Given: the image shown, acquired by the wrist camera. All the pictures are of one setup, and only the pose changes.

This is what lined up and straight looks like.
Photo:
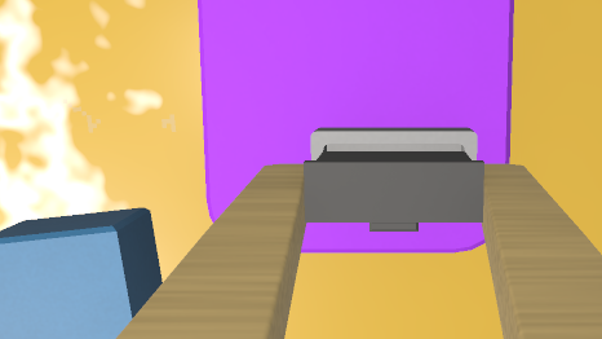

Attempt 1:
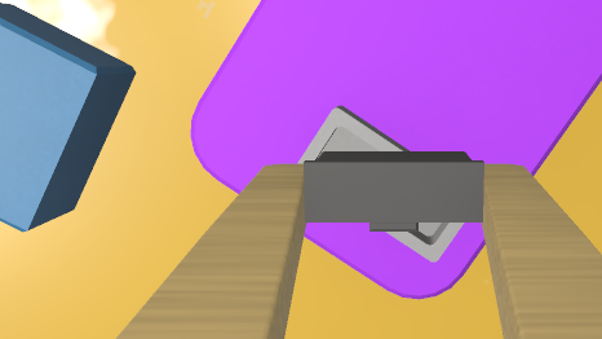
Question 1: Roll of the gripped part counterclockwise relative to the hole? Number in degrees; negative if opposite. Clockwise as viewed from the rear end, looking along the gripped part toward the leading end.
33.8

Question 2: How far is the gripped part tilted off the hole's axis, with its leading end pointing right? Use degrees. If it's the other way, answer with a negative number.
-0.6

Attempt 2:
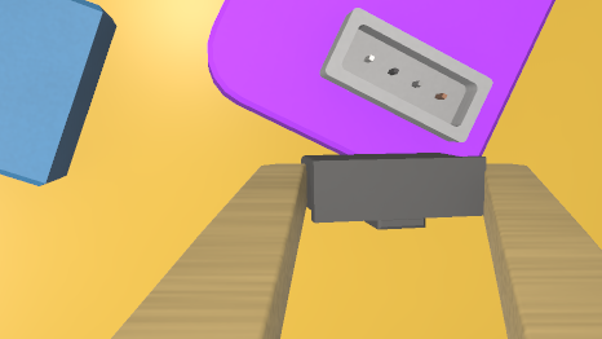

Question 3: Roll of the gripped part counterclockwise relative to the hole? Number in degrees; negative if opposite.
26.6

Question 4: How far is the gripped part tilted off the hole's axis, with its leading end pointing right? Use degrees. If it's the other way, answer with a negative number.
-2.8
